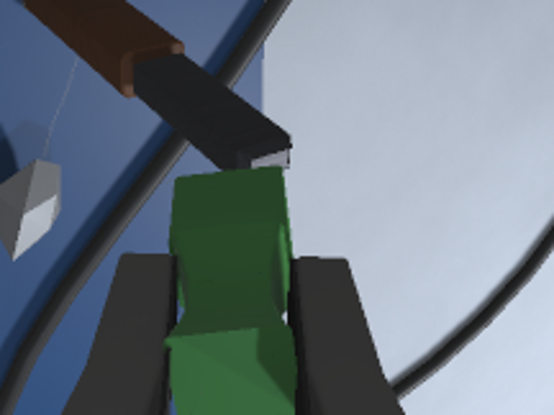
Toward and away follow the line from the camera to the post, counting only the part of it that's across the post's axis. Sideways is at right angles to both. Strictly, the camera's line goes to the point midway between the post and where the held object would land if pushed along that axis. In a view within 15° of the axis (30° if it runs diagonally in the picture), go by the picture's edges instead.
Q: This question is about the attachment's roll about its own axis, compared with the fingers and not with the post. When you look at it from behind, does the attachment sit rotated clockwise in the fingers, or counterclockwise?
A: counterclockwise
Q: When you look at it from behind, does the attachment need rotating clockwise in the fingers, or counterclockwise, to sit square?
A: clockwise
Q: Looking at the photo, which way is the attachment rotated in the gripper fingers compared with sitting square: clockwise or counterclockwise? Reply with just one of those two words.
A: counterclockwise
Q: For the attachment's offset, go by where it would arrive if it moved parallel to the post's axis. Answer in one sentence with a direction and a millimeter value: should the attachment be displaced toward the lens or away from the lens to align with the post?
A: It should be displaced 18.6 mm away from the lens.
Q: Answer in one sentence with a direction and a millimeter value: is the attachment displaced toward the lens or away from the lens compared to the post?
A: It is displaced 18.6 mm toward the lens.
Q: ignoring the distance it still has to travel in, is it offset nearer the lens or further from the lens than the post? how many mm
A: nearer the lens, 18.6 mm
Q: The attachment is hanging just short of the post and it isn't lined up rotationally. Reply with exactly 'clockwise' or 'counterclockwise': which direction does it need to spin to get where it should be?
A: clockwise
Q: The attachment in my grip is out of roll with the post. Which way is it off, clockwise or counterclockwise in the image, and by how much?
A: Counterclockwise, by 9°.
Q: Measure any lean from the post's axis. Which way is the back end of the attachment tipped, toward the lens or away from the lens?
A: Toward the lens
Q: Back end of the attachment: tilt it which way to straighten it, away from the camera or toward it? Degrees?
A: Away from the camera, 24°
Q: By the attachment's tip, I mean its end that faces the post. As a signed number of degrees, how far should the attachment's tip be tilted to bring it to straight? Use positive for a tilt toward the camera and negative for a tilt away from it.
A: +24°
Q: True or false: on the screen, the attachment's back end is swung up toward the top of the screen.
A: False
